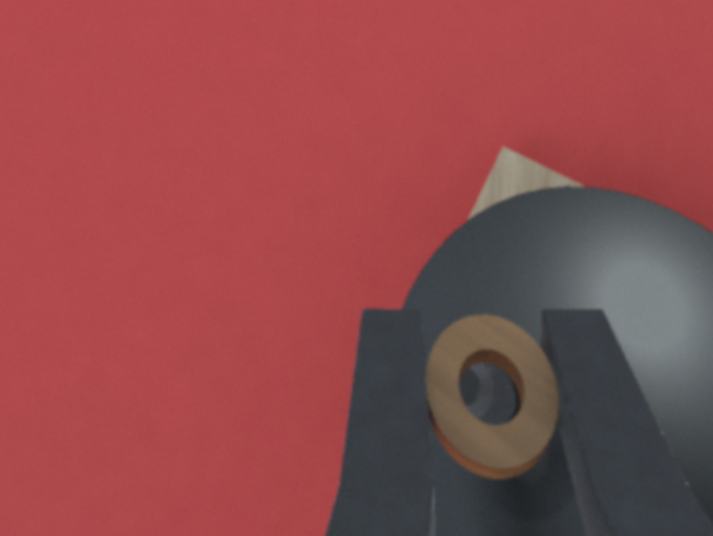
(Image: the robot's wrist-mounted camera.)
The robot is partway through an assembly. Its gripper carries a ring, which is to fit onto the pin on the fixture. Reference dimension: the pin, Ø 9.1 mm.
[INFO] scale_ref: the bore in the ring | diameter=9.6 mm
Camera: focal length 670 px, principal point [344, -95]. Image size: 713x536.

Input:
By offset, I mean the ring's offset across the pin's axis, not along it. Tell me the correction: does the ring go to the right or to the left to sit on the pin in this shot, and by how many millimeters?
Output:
To the left, 5.3 millimeters
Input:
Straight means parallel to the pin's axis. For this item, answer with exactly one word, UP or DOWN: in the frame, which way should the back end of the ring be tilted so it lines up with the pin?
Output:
DOWN
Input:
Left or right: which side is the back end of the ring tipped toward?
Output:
Right
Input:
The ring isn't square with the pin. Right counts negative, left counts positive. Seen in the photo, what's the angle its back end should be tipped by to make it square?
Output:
15°
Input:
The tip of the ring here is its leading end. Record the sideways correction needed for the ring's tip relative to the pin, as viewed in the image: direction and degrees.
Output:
Right, 15°
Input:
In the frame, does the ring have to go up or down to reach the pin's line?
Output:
It has to go up in the frame.
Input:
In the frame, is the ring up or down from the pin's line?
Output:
It's down from the line in the frame.
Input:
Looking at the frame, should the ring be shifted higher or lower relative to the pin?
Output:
Higher
